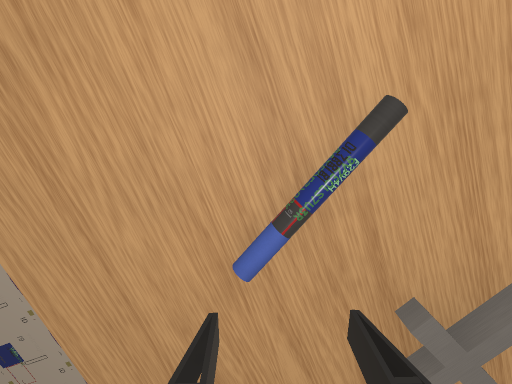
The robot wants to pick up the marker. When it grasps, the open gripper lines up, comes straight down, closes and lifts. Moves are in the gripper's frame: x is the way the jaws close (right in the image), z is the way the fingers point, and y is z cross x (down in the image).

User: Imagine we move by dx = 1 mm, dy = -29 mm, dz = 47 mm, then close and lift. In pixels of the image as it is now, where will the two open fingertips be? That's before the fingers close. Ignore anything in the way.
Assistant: [227, 209] and [321, 208]

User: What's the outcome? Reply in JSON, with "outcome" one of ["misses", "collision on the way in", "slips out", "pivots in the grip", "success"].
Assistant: {"outcome": "misses"}
